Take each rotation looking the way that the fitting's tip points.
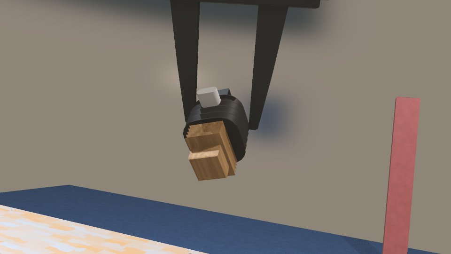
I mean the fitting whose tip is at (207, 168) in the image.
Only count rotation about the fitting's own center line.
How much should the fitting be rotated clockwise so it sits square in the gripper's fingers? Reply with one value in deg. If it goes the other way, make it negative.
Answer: -17

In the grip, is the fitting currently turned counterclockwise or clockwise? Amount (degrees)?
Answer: 17 degrees clockwise

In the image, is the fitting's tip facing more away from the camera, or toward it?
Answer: toward
